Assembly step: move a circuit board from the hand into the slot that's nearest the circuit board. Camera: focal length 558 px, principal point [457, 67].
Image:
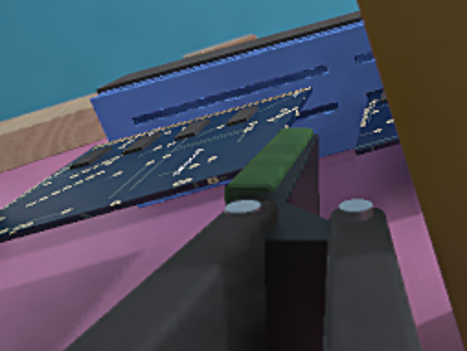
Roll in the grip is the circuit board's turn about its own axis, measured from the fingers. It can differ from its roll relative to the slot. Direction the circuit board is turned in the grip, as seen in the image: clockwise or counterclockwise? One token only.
counterclockwise
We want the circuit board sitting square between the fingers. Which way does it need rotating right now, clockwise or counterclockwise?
It needs rotating clockwise, by 17°.
